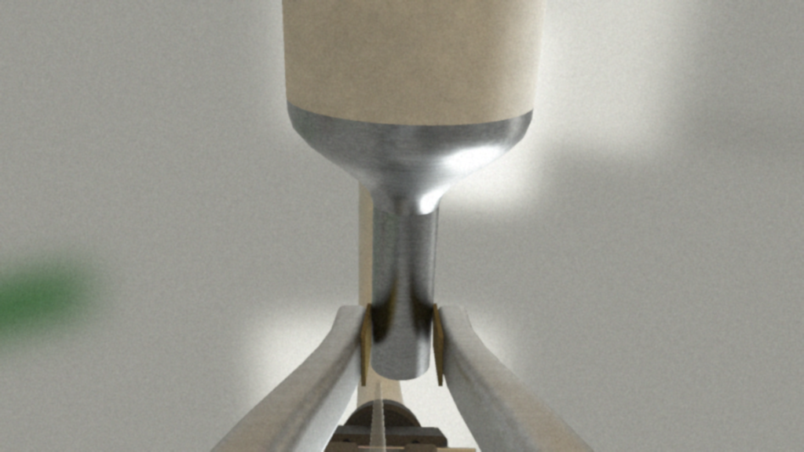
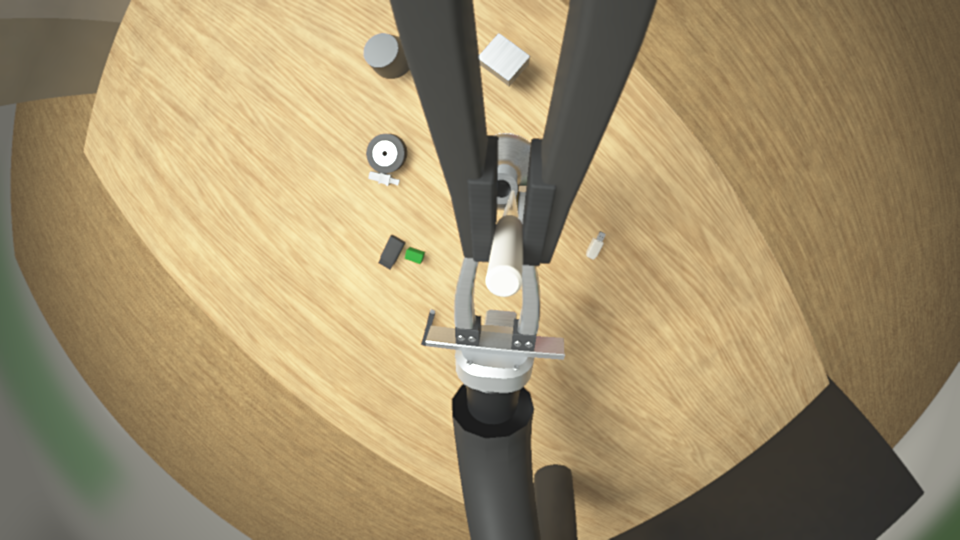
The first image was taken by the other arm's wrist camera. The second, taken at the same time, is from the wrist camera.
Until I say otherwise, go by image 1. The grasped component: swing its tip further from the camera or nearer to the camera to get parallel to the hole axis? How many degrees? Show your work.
Tip at [378, 381]
20 mm back along its center line: [377, 442]
If it were straight, that would be at [377, 437]
The difference has a component of 5.6 px nearer to the camera
At about 2.48 px/mm, that's 5.6 / 2.48 = 2.3 mm
Its tail end leans asin(2.3 / 20) = 7° that way, so its tip points further from the camera
Answer: nearer, 7°

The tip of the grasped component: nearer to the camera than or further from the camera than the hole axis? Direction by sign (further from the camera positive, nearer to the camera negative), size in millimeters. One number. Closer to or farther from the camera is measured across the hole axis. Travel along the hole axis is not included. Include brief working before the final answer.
Tip at [378, 381], hole at [400, 362]
Gap along the axis ≈ 6.4 mm
Pushed straight in, it lands at [378, 362]
Its miss has a component of 0.5 px nearer to the camera
Scale that way ≈ 2.18 px/mm
Offset = 0.5 / 2.18 = 0.2 mm
Answer: -0.2

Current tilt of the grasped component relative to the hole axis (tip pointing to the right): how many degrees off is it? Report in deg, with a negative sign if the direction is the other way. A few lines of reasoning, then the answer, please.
Tip at [378, 381]
20 mm back along its center line: [377, 442]
If it were straight, that would be at [377, 437]
The difference has a component of 0.8 px to the right
At about 3.45 px/mm, that's 0.8 / 3.45 = 0.2 mm
Its tail end leans asin(0.2 / 20) = 1° that way, so its tip points to the left
Answer: -1
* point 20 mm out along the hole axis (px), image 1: [398, 419]
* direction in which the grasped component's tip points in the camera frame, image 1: [0.02, -0.96, -0.29]
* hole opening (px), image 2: [501, 188]
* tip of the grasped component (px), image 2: [512, 191]
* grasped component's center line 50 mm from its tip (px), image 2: [509, 230]
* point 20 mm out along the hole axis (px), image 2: [499, 195]
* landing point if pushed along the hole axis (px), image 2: [513, 189]

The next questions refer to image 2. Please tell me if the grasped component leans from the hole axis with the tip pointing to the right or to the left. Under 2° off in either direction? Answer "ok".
ok

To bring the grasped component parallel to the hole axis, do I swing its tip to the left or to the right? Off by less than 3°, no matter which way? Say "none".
none
